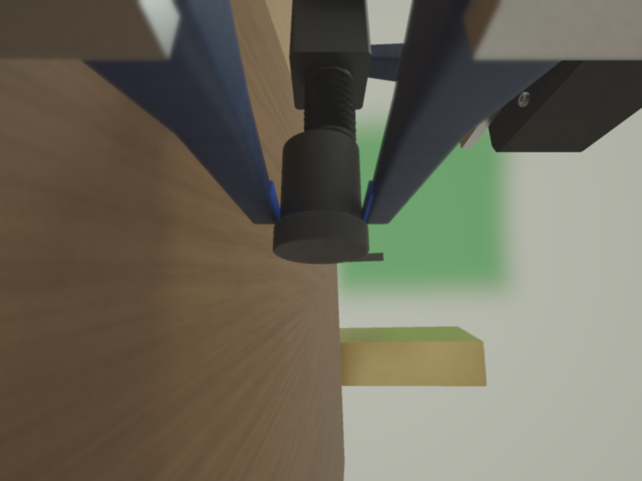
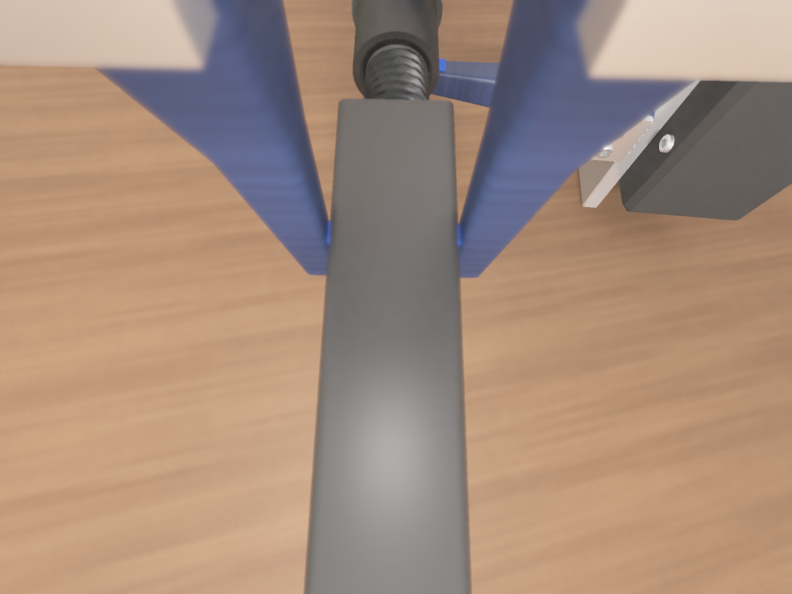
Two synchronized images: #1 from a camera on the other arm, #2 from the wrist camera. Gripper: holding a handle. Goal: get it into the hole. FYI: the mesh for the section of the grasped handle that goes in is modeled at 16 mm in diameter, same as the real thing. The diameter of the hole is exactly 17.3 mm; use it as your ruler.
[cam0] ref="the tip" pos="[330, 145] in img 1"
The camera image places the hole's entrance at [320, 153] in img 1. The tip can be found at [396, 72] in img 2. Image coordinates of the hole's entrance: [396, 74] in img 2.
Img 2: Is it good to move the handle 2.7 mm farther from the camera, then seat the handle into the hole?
Yes. It's already straight, so go ahead.
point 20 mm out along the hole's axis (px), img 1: [320, 97]
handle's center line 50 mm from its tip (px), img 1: [328, 19]
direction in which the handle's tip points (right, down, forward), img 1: [0.00, 0.95, -0.31]
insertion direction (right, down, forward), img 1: [0.00, 0.95, -0.31]
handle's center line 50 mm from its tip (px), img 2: [393, 249]
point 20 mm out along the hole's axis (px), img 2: [394, 134]
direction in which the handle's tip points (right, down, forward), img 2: [0.01, -0.93, 0.38]
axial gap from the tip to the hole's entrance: 2.8 mm
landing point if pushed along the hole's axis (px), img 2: [396, 64]
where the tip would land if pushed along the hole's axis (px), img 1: [330, 153]
